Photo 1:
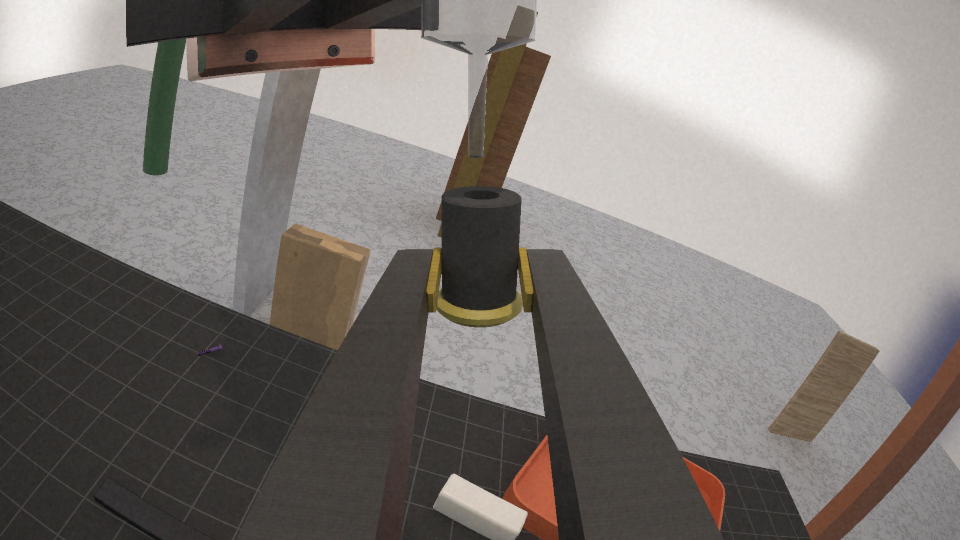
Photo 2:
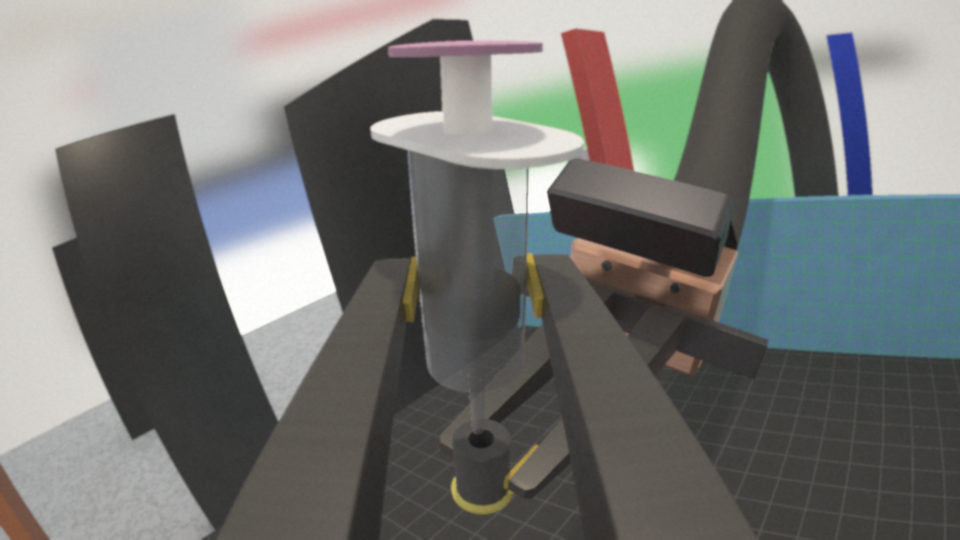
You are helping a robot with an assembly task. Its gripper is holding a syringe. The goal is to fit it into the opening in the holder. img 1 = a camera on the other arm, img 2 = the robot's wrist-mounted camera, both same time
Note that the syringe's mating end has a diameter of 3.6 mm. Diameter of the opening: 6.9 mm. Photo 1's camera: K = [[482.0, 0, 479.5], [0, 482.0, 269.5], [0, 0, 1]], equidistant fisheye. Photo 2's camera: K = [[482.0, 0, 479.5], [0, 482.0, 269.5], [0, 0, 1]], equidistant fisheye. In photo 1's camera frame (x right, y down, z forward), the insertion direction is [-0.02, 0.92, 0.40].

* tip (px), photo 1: (476, 156)
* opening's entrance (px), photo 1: (481, 194)
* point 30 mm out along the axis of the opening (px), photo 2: (478, 349)
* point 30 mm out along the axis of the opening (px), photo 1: (485, 34)
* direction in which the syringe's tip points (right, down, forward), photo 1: [-0.02, 0.92, 0.40]
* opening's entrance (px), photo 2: (481, 438)
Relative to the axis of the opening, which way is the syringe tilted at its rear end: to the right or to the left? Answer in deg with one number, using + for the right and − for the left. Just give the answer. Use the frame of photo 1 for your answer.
0.0
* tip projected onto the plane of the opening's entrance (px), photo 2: (478, 447)
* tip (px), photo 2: (477, 429)
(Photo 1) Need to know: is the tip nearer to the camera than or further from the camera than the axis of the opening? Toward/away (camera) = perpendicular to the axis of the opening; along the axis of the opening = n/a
further
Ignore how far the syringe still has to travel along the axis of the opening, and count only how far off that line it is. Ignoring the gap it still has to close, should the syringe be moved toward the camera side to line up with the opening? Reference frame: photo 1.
Yes
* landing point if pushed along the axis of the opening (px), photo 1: (475, 191)
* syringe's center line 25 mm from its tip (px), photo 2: (475, 351)
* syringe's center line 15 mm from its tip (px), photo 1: (477, 78)
